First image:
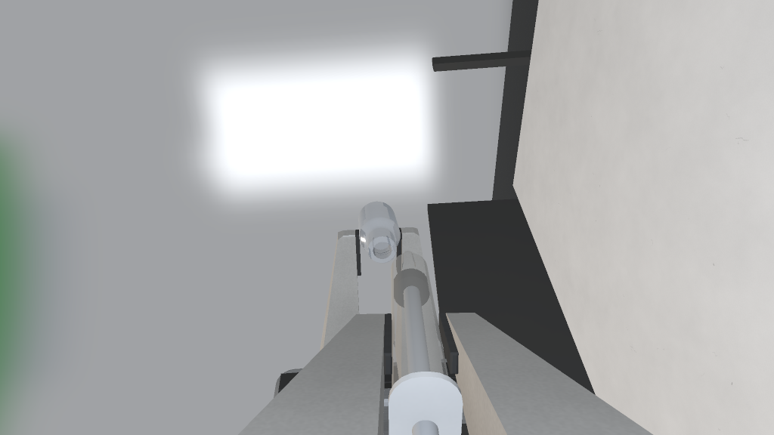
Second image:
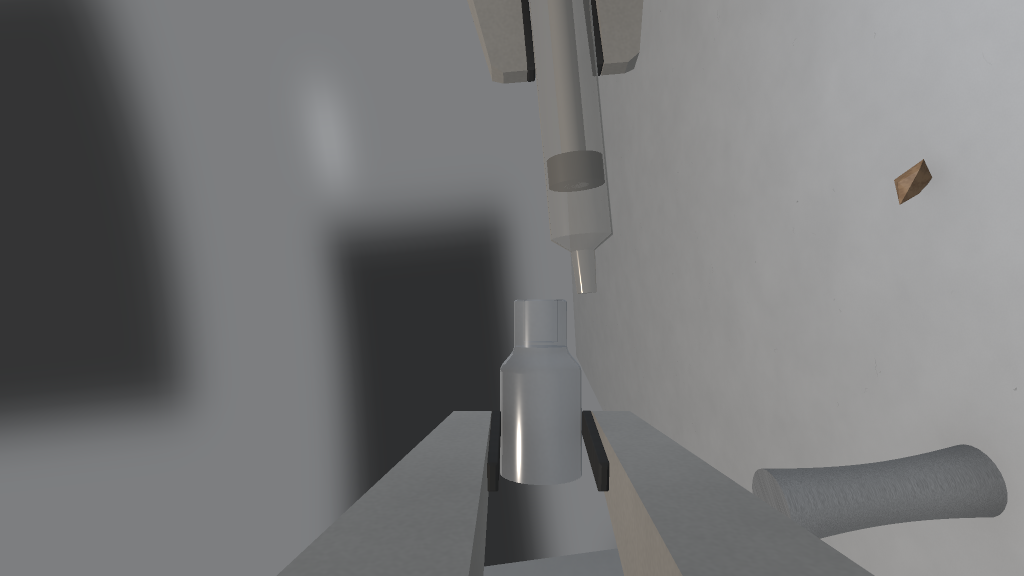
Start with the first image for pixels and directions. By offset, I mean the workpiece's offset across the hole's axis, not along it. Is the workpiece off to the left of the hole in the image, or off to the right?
It's off to the right.
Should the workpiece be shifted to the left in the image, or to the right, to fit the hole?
It should be shifted to the left.
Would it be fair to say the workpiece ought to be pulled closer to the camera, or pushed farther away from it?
pulled
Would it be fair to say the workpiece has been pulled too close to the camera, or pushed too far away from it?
pushed
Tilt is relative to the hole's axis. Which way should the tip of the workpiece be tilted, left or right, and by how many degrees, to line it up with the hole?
Left, 5 degrees
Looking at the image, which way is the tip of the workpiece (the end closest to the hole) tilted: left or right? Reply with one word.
right
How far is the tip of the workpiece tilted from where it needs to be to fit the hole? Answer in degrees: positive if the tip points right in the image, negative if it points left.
+5°
